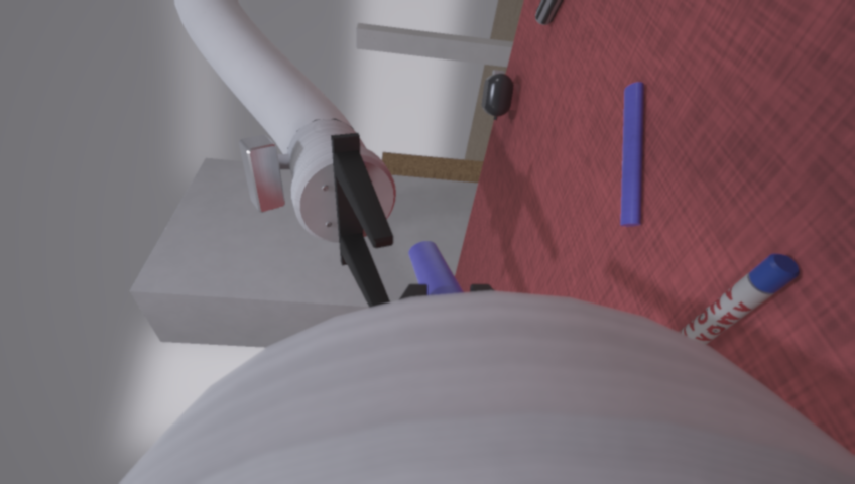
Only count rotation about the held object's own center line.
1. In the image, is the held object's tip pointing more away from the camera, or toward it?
Away
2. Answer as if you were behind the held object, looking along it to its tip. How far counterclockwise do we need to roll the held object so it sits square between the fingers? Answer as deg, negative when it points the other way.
-16.6
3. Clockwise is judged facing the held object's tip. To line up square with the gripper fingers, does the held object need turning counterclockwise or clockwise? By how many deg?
Counterclockwise, 16.6°
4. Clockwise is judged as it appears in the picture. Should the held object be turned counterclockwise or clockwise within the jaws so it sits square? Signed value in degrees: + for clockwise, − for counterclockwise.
16.6
